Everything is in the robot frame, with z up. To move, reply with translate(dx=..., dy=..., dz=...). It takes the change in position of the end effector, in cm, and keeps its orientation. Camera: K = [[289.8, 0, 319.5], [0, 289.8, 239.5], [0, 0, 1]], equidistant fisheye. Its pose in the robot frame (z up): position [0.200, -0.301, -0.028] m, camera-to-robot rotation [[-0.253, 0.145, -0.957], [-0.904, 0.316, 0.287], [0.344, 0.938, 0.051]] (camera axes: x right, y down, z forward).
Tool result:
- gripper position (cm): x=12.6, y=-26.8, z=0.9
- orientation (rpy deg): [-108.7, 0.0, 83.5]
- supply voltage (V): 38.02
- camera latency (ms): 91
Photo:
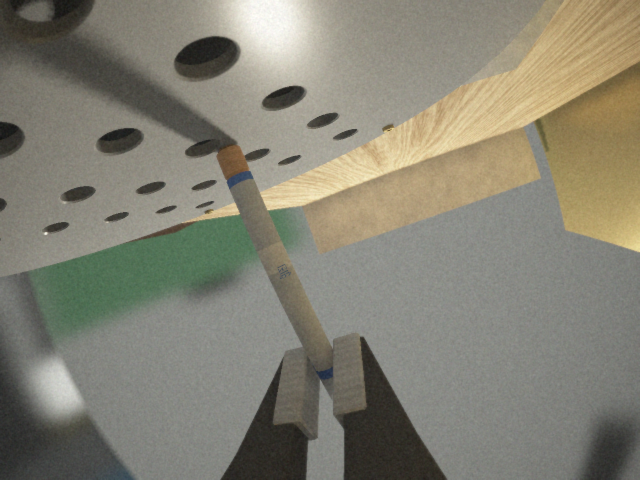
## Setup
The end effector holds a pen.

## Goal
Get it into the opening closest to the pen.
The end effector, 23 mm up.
translate(dx=0.0, dy=0.0, dz=2.3)

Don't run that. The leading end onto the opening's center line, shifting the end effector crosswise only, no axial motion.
translate(dx=0.7, dy=0.3, dz=0.0)
